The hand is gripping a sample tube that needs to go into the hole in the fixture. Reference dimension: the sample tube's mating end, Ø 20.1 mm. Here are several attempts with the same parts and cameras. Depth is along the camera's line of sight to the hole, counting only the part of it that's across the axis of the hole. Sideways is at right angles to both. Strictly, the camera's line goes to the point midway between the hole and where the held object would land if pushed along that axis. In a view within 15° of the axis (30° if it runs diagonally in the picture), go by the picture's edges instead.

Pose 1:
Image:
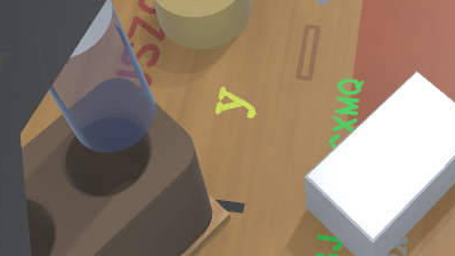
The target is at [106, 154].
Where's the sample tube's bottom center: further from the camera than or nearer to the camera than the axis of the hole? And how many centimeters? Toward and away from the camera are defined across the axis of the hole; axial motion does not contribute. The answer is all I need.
Further, 0.46 cm

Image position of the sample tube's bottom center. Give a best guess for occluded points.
[115, 115]

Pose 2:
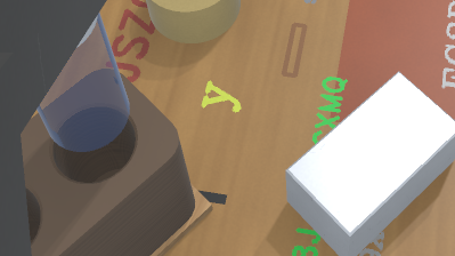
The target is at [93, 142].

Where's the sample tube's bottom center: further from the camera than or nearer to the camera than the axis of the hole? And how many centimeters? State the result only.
Further, 0.14 cm

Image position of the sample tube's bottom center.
[88, 115]

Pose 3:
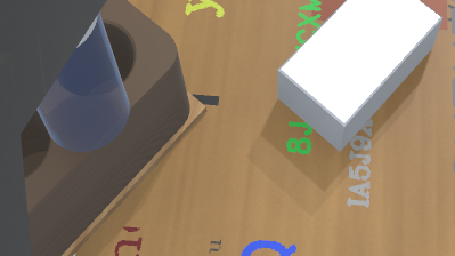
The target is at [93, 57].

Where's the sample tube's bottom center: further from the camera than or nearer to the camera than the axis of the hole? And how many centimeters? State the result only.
Nearer, 1.56 cm

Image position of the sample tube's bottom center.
[88, 115]

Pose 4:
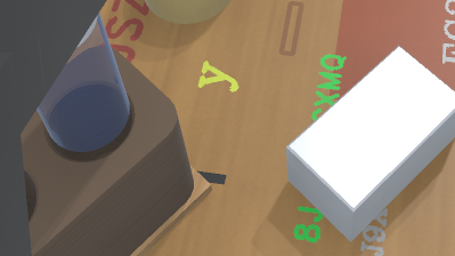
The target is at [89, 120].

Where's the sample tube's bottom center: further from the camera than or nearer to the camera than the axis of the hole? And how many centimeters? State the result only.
Further, 0.01 cm

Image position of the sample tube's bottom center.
[88, 115]

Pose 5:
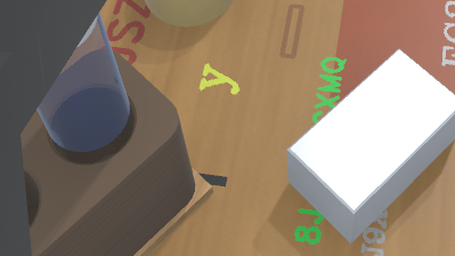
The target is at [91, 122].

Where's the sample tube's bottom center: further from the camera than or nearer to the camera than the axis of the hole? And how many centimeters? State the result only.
0.00 cm

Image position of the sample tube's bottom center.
[88, 115]

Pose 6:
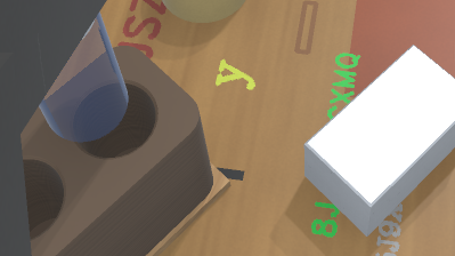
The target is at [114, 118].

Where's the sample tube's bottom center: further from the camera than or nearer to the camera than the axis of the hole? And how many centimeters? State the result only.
Further, 0.25 cm

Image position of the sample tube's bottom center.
[87, 105]

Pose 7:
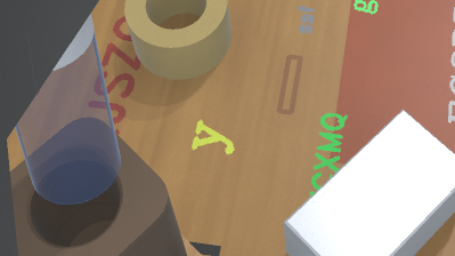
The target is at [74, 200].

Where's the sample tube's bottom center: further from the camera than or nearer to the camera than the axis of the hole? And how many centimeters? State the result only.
Further, 0.43 cm

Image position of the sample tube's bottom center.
[77, 169]

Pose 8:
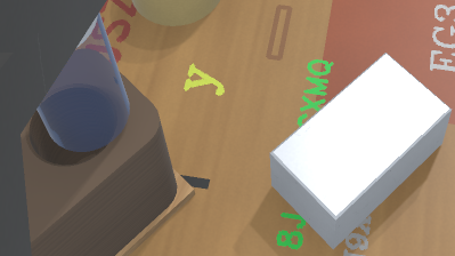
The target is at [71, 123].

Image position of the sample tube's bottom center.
[88, 115]
